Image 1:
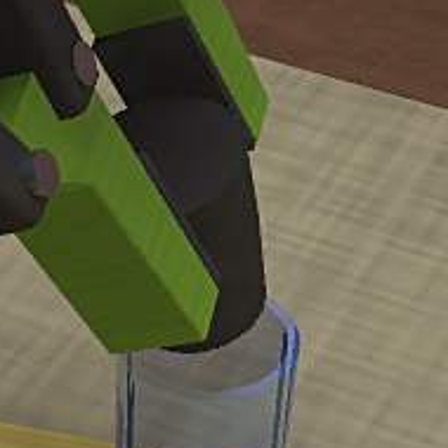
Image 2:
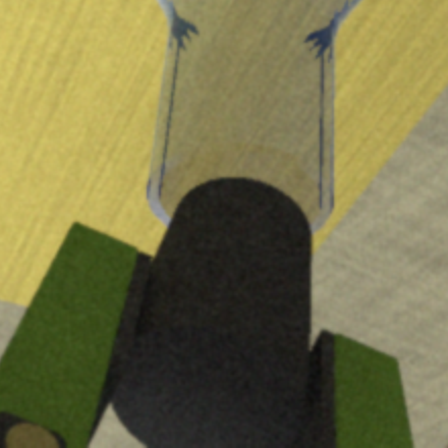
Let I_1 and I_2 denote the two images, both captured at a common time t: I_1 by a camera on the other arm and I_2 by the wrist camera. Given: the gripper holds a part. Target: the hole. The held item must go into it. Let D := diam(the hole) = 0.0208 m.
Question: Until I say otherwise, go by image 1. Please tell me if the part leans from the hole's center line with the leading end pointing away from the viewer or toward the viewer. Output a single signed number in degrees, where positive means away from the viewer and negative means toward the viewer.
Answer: +8.5
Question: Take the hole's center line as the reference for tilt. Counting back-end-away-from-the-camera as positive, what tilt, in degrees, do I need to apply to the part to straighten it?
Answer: 8.5 degrees
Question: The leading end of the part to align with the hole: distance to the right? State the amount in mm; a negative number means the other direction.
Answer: +1.5
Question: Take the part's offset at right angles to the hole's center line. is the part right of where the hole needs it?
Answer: no
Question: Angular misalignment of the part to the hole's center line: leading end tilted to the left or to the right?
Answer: Right
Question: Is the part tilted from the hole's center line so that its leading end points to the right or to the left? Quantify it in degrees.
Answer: Right, 13.7 degrees
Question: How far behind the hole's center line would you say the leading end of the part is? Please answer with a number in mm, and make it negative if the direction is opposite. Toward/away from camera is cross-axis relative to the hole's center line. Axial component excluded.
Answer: +0.3
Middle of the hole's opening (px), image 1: x=208, y=337
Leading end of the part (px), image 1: x=199, y=301
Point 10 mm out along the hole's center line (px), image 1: x=212, y=276
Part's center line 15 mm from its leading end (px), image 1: x=174, y=218
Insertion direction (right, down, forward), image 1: [0.01, 0.69, 0.72]
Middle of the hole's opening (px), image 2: x=240, y=199
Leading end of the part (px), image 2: x=241, y=232
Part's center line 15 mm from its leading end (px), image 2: x=221, y=327
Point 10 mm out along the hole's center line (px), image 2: x=234, y=271
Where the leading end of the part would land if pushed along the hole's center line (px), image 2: x=244, y=193
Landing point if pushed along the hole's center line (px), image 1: x=197, y=335
